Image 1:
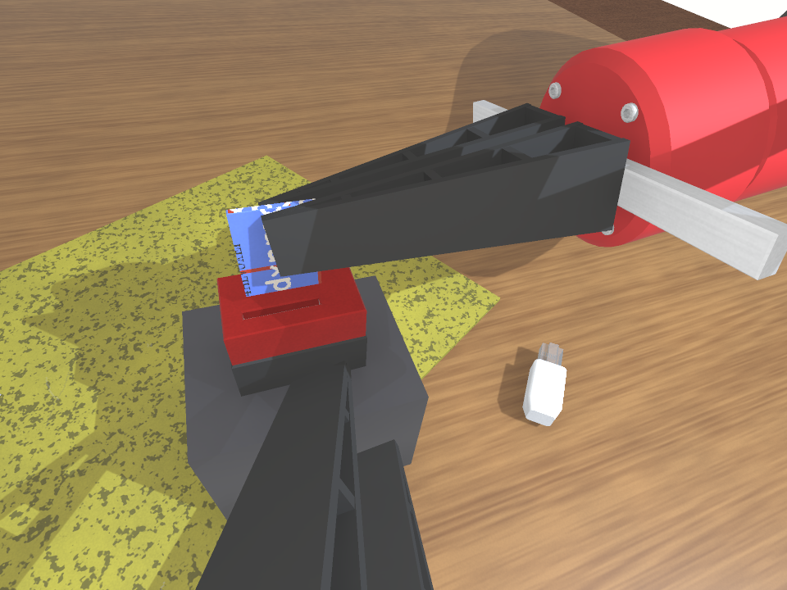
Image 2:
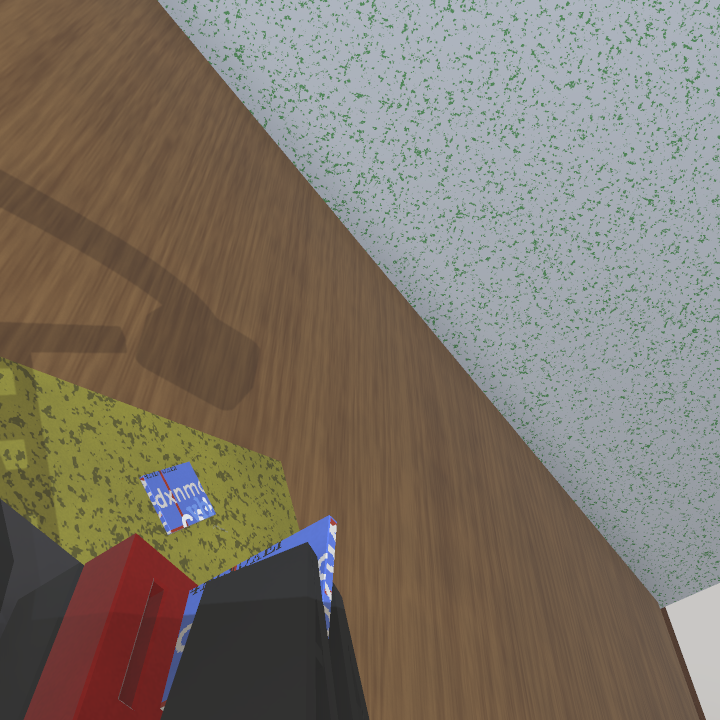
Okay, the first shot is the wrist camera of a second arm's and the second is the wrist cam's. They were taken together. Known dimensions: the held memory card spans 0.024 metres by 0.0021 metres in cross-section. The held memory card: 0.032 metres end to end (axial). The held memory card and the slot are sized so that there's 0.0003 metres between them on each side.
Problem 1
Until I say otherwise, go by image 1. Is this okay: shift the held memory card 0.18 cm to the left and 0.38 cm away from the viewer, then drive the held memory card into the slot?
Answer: No. That move goes the wrong way. Move the held memory card 0.18 cm to the left and 0.38 cm toward the viewer. Then guide it straight in.
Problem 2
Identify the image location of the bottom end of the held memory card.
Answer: (284,288)
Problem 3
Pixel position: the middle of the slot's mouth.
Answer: (281,307)
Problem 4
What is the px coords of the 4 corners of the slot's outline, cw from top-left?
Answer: (242,312), (318,297), (320,303), (243,318)
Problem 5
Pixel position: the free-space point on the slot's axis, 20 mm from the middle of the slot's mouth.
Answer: (274,262)
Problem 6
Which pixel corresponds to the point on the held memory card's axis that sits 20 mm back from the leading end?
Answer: (277,240)
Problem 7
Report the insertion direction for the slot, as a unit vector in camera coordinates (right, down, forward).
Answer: [-0.07, 0.67, 0.74]
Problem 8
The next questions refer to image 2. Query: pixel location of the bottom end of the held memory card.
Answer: (179,649)
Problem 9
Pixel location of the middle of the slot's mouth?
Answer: (145,639)
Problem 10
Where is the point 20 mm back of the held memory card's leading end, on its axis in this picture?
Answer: (270,602)
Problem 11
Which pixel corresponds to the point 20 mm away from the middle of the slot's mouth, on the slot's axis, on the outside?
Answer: (233,591)
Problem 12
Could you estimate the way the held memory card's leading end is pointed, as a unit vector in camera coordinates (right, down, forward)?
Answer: [-0.80, 0.49, 0.34]
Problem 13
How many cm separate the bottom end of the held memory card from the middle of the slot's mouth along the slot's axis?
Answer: 0.50 cm
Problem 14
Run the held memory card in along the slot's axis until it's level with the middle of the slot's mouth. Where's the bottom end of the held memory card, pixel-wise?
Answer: (157,660)
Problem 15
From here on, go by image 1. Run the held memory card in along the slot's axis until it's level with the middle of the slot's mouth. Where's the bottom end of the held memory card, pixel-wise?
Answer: (285,298)
